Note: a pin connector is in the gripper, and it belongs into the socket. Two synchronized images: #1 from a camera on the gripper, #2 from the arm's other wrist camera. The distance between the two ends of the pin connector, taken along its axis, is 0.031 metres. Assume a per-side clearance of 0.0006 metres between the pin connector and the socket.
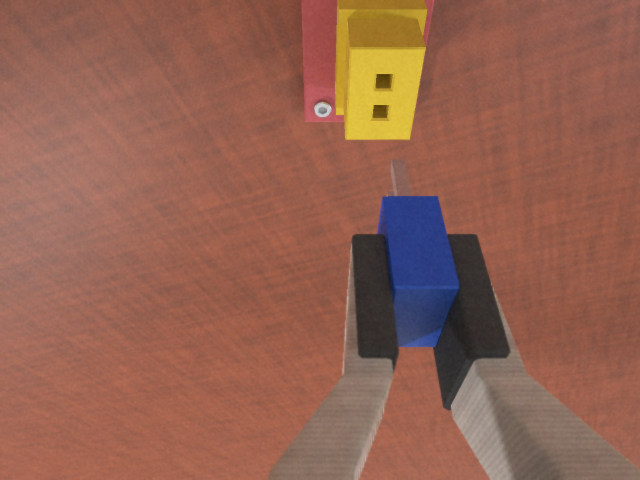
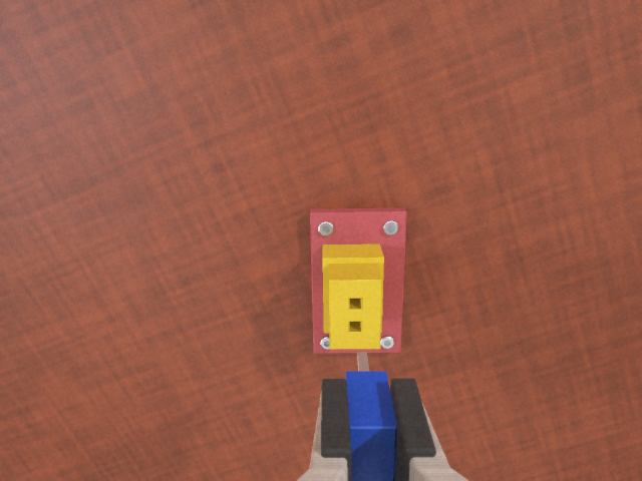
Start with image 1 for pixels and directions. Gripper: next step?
It's lined up and straight, so slide it straight in.
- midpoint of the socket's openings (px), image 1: (382, 97)
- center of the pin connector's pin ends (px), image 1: (394, 180)
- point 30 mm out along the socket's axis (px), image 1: (395, 185)
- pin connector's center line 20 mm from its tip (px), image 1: (408, 261)
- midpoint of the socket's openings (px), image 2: (355, 316)
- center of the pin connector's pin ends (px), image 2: (361, 369)
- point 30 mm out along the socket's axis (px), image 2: (362, 372)
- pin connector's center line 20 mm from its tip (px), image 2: (367, 423)
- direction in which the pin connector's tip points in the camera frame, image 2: [0.02, -0.33, 0.94]
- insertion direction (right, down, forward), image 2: [0.01, -0.33, 0.94]
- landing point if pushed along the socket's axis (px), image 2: (355, 315)
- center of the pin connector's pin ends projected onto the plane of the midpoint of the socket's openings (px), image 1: (382, 97)
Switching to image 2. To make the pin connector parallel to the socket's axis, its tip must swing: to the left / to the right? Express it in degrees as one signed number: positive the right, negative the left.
-0.3
